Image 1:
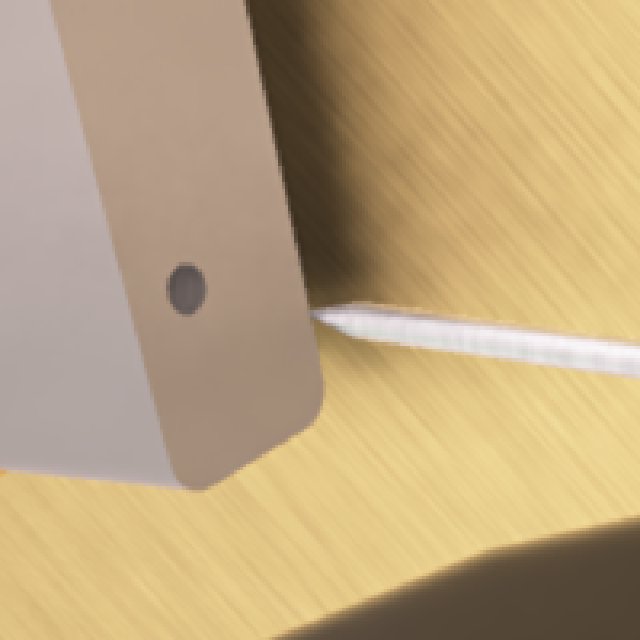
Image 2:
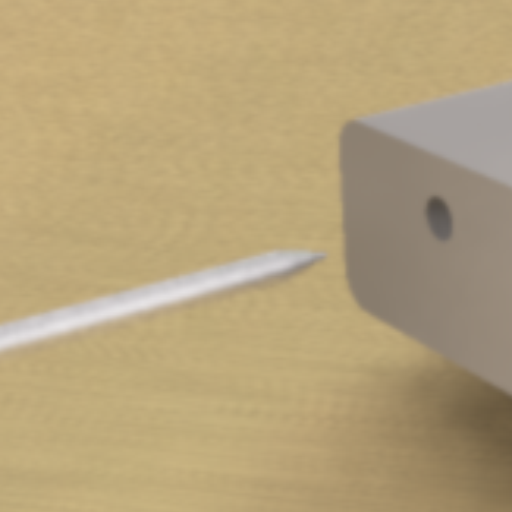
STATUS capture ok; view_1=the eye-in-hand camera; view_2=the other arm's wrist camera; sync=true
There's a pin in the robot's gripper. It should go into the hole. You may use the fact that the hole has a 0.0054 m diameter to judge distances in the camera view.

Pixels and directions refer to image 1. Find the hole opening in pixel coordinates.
[186, 289]
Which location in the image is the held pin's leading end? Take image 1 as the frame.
[312, 313]
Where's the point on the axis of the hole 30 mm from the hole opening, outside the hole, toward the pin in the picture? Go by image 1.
[430, 298]
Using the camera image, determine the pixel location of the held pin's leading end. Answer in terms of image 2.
[325, 254]
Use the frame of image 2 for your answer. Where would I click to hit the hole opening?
[439, 218]
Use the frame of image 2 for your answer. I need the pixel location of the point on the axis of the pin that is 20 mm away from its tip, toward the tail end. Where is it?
[161, 299]
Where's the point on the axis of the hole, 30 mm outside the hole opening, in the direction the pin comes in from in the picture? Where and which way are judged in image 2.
[213, 284]
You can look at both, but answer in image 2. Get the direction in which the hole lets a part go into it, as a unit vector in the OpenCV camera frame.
[0.80, -0.21, 0.55]
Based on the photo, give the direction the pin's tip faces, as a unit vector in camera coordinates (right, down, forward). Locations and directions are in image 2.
[0.86, -0.22, 0.47]
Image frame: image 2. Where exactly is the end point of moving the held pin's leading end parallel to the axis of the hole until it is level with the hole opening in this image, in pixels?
[426, 225]
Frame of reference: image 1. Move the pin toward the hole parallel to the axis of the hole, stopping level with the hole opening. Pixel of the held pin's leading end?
[203, 308]
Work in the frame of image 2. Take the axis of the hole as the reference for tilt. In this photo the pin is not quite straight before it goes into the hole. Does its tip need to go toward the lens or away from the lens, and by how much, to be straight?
Away from the lens, 6°
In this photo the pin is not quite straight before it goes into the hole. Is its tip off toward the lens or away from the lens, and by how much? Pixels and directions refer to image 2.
Toward the lens, 6°
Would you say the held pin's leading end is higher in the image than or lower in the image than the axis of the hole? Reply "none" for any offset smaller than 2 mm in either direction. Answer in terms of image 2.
none
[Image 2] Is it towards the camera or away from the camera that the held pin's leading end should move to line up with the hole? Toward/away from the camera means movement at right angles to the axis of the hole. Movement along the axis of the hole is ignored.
towards
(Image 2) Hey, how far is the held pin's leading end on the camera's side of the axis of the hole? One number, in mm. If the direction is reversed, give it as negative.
-3.1
